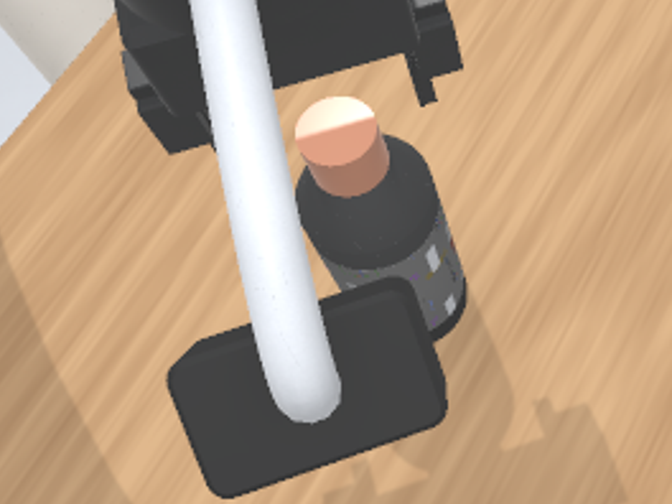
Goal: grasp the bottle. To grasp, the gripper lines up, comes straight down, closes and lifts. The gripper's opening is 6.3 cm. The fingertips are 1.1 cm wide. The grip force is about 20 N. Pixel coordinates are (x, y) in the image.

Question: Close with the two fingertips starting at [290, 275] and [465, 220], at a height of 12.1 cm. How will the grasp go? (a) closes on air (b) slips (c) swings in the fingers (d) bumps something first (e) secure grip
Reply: a
